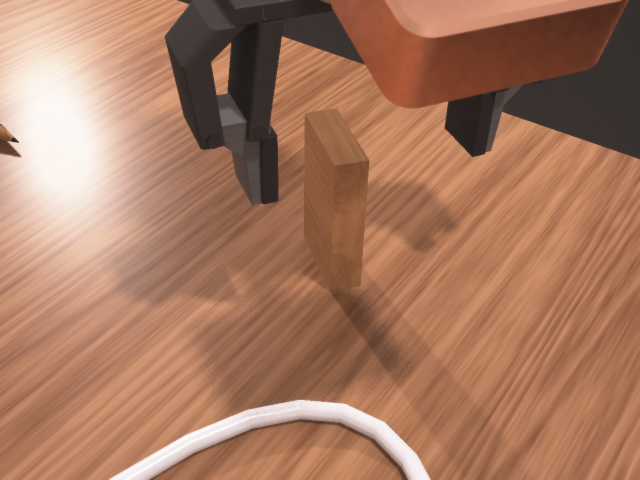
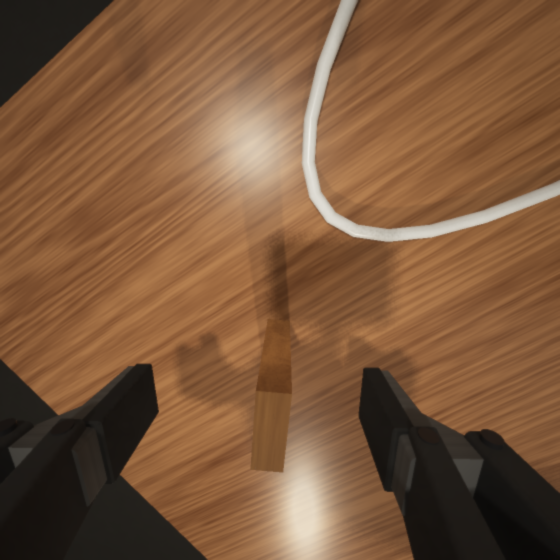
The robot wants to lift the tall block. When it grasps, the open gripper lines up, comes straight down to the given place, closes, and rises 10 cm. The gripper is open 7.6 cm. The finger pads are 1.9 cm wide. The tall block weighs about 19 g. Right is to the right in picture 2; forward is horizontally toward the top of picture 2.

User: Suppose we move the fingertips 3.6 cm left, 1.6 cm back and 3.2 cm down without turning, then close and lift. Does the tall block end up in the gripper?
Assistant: No

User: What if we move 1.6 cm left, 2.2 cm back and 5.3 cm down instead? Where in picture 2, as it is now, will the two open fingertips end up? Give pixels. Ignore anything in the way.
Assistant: (177, 359) and (305, 362)

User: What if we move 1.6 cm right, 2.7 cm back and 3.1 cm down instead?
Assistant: (223, 392) and (371, 395)

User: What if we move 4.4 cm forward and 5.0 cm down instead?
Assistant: (192, 251) and (339, 252)

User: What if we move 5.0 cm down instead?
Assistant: (199, 328) and (335, 330)

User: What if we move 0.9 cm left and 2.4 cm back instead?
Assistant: (141, 439) and (331, 443)

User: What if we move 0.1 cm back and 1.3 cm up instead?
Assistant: (137, 416) and (371, 422)
